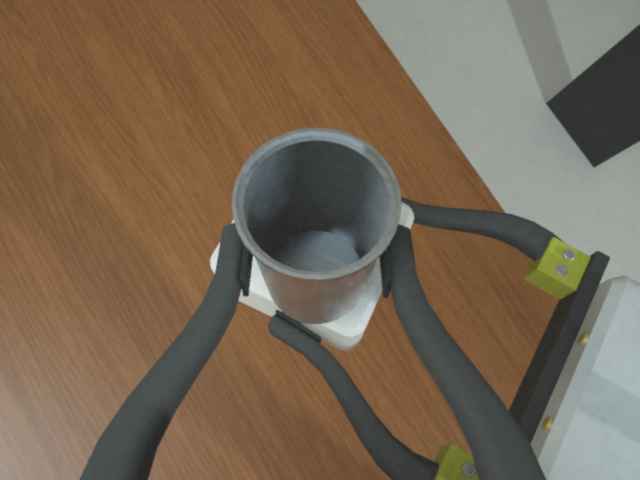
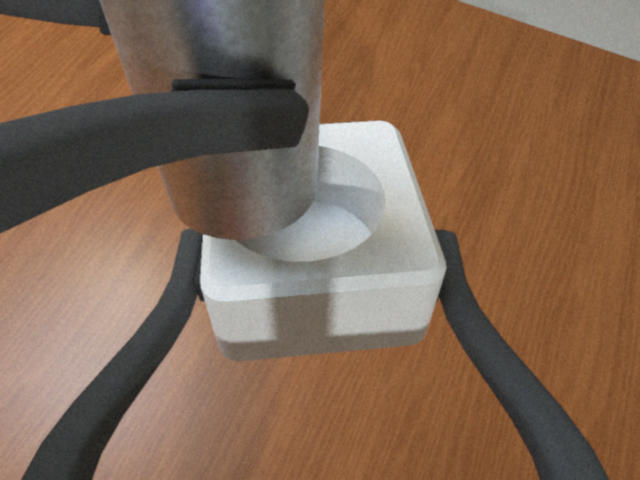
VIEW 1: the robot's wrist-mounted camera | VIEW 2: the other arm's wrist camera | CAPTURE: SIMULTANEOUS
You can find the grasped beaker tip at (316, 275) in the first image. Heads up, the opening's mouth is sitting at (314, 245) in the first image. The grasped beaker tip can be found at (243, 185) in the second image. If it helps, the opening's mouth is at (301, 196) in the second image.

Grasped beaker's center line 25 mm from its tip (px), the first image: (316, 248)
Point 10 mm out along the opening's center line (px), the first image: (314, 235)
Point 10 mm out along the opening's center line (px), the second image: (300, 168)
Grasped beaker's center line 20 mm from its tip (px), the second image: (233, 114)
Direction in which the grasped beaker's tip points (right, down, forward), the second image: [-0.01, 0.66, 0.75]
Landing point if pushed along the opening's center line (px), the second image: (249, 220)
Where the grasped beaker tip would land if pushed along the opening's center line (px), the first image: (316, 285)
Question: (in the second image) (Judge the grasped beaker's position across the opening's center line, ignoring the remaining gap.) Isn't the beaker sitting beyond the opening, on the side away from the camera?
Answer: No
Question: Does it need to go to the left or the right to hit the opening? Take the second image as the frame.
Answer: right
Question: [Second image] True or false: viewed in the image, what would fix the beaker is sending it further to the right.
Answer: True
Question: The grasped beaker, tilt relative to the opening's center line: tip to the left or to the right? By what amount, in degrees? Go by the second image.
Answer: 0°
